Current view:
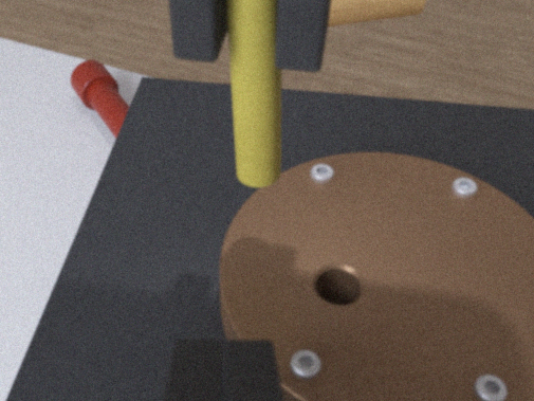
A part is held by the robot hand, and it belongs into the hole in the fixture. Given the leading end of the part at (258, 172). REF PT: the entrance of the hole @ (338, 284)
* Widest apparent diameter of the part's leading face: 44 px
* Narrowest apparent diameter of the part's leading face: 28 px
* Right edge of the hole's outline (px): (361, 287)
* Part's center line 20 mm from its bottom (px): (257, 104)
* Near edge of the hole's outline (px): (337, 302)
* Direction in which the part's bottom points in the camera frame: [0.07, 0.68, 0.73]
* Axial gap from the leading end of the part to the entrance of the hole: 23.8 mm
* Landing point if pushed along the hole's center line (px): (256, 234)
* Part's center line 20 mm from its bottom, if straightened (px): (261, 107)

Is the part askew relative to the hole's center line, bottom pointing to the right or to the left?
Right

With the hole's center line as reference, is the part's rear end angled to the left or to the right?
Left

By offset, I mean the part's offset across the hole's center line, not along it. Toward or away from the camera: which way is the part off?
Away from the camera

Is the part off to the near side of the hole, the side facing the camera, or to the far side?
far

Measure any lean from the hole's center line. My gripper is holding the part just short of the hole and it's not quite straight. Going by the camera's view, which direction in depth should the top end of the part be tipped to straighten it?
Toward the camera

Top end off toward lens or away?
away
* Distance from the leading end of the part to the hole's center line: 27.1 mm
